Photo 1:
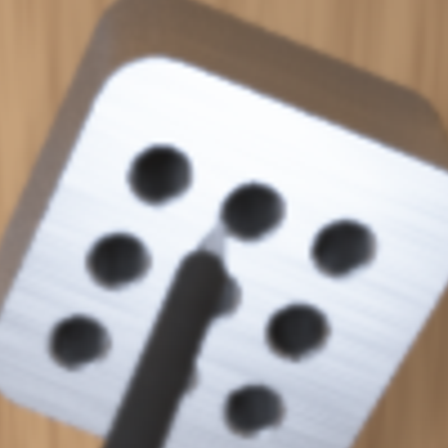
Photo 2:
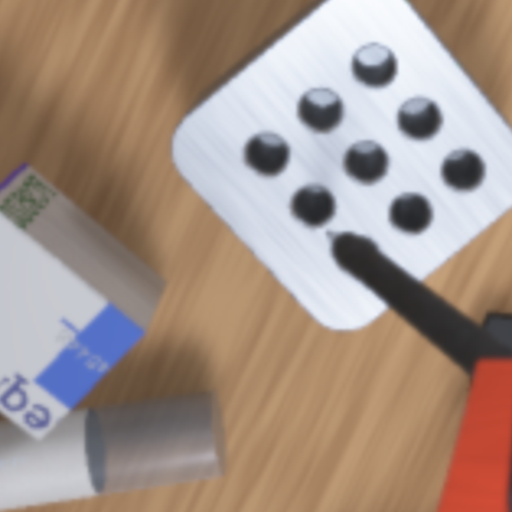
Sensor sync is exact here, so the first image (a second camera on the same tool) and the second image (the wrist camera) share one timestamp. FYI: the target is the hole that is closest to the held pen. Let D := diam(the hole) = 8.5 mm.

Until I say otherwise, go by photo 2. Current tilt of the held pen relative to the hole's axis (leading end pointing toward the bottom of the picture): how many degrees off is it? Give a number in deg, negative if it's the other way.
0.4
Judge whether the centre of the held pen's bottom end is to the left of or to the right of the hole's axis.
right
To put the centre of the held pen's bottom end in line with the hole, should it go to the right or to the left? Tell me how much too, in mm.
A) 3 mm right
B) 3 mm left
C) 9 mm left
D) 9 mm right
B
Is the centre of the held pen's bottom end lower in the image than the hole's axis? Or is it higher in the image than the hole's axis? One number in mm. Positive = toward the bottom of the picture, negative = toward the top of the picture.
4
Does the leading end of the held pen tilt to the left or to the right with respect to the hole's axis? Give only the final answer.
left
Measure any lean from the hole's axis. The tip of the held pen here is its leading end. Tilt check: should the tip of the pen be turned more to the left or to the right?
right
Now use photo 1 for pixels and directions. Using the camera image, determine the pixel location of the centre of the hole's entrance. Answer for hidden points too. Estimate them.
x=252, y=212
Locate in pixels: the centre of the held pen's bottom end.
x=225, y=214
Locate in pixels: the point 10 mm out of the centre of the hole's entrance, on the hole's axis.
x=257, y=239
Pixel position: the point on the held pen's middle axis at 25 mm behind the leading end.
x=188, y=309
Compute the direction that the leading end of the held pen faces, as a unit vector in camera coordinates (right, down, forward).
[0.32, -0.63, 0.71]
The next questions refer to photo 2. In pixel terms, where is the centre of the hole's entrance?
x=313, y=206
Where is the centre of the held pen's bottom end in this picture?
x=326, y=231
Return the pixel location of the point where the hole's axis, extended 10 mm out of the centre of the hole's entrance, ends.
x=312, y=217
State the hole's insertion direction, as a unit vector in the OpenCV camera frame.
[-0.17, -0.23, 0.96]
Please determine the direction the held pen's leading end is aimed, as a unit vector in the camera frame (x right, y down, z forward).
[-0.44, -0.20, 0.88]
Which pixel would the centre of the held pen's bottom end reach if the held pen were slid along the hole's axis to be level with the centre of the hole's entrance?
x=326, y=224
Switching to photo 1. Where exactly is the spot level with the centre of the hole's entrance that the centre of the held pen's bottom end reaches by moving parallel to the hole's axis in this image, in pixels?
x=223, y=197
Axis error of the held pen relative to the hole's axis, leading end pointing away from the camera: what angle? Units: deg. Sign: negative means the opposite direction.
-5.5
